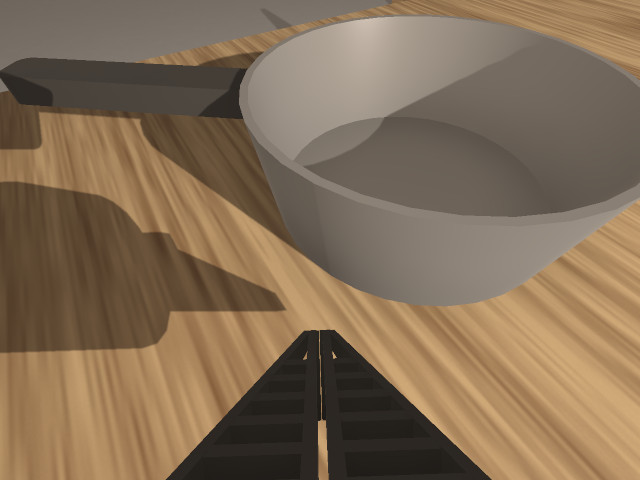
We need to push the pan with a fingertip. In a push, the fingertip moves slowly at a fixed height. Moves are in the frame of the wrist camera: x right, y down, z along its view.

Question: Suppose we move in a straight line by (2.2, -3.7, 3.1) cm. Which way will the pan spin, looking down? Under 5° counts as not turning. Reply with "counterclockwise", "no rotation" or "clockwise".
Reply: no rotation

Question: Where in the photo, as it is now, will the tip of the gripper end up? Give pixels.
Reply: (368, 233)

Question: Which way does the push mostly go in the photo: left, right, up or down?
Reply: up
